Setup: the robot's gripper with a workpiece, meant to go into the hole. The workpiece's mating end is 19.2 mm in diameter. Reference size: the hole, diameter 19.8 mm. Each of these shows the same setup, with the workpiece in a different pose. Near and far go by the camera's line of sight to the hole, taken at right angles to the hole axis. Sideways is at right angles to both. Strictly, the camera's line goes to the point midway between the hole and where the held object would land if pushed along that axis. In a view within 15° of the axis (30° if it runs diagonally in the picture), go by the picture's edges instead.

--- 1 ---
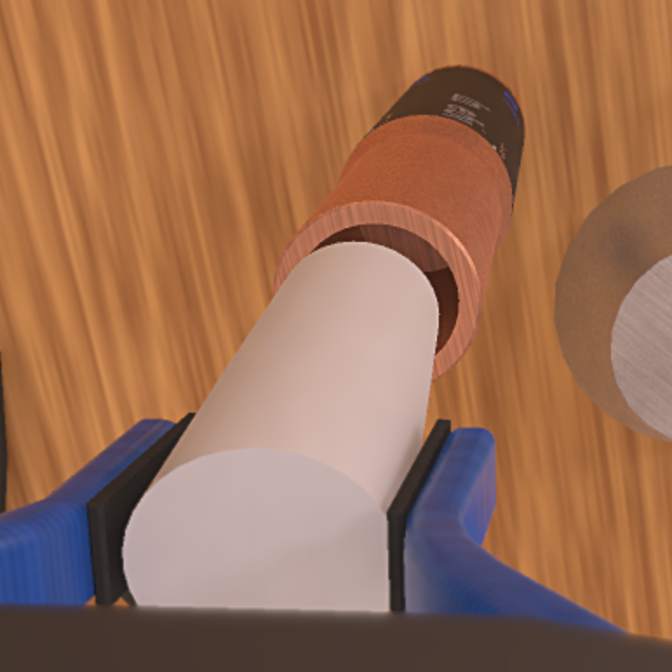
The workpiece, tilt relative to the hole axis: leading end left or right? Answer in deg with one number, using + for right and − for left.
-3
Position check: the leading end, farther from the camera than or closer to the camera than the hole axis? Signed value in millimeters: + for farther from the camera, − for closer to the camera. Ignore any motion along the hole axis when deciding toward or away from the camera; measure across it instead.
-2.3
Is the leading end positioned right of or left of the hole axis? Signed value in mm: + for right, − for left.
-1.2
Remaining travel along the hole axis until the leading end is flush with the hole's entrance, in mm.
12.7 mm

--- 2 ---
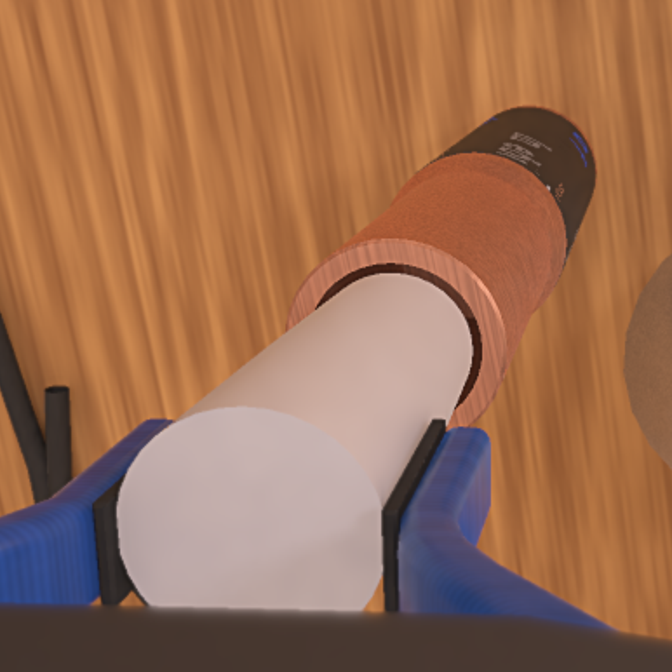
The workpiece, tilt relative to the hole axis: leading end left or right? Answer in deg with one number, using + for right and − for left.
0
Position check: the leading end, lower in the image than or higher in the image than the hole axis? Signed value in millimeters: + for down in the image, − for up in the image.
0.0
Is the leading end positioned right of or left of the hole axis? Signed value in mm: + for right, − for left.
0.0
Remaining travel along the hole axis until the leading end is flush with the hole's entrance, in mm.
0.2 mm

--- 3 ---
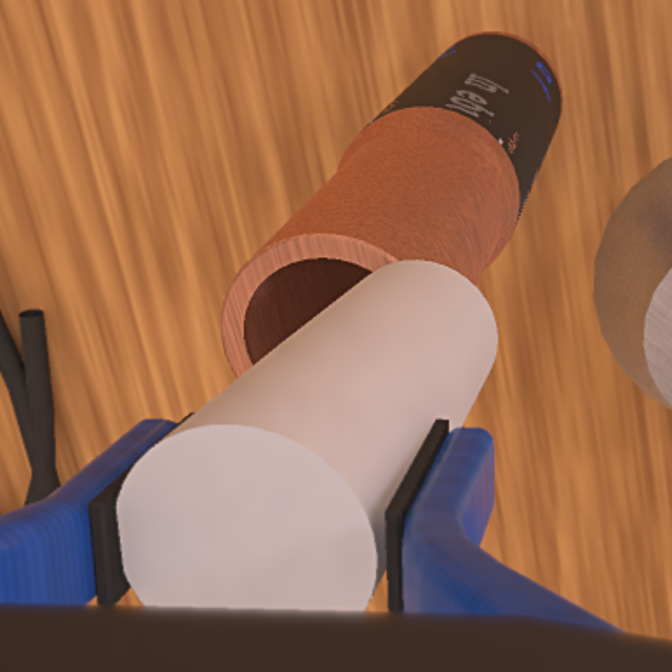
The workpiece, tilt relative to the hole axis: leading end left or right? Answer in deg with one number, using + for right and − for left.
6
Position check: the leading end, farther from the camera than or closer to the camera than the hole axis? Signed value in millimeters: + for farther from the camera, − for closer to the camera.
-6.6
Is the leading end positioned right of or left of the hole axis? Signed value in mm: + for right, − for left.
8.3
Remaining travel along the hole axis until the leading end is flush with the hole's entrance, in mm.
1.0 mm

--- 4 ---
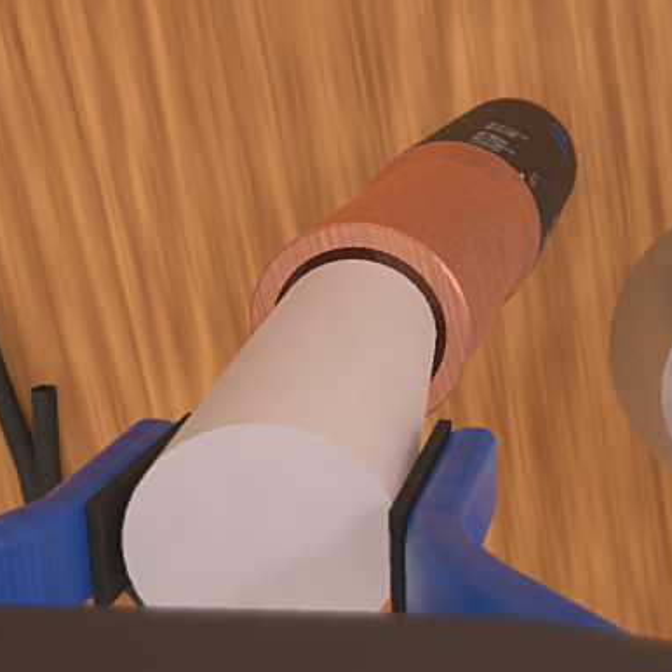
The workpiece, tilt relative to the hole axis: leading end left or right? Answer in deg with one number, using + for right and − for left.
-6
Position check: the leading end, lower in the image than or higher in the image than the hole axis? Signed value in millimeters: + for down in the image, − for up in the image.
-0.1
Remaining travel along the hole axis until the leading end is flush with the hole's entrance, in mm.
1.2 mm

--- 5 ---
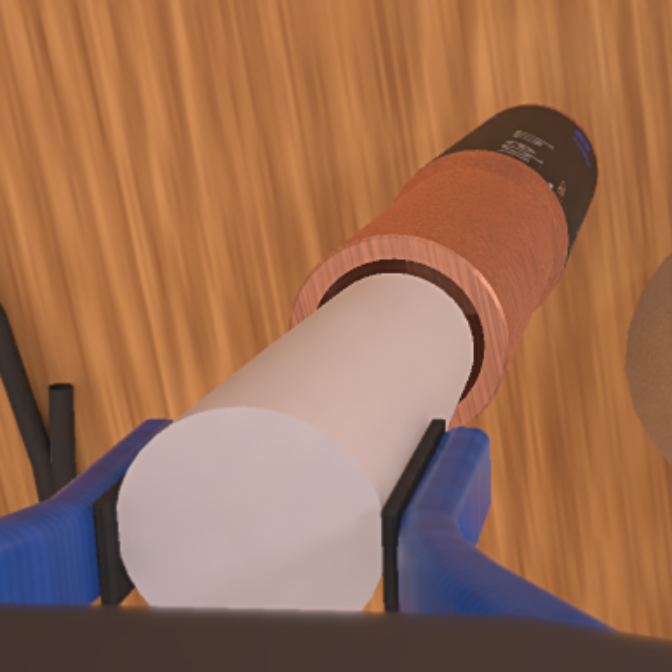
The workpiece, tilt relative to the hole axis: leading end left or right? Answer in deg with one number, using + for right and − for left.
0
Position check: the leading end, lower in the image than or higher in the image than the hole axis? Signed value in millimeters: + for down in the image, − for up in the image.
0.3
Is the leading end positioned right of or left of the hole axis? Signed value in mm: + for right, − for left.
0.0
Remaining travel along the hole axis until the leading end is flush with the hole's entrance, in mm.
1.1 mm

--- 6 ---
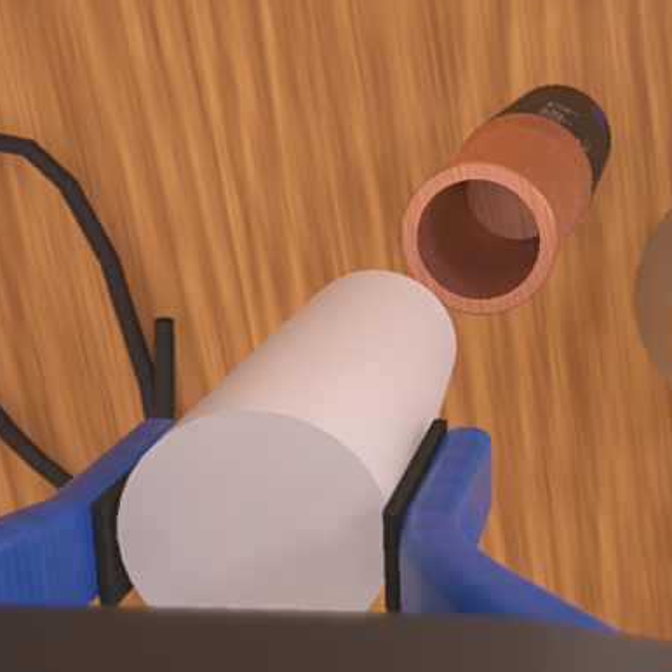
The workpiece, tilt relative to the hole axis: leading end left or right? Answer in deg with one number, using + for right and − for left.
-3
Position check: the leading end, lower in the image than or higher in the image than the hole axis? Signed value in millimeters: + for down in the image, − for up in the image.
-0.3
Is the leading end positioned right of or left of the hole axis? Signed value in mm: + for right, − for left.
-2.0
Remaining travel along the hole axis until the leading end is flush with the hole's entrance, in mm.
56.7 mm

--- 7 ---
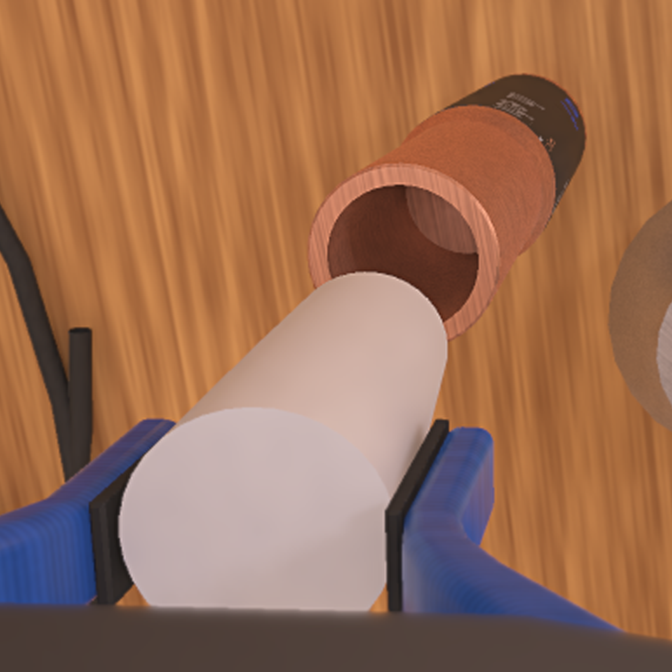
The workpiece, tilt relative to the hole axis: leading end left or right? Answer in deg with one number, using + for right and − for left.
-4
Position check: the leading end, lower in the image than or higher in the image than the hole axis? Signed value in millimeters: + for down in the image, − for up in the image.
4.9
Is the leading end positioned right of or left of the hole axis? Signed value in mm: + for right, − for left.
0.9
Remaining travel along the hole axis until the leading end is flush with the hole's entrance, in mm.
22.2 mm

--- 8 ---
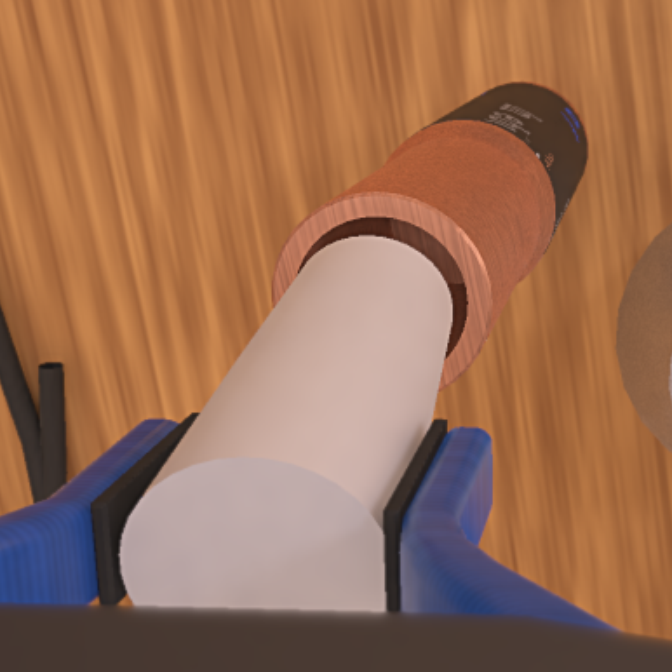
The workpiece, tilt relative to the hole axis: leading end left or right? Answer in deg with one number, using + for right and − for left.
-3
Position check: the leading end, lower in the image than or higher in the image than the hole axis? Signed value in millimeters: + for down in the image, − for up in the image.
0.0
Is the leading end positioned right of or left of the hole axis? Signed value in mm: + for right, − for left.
-0.1
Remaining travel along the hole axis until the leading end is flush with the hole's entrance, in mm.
3.0 mm
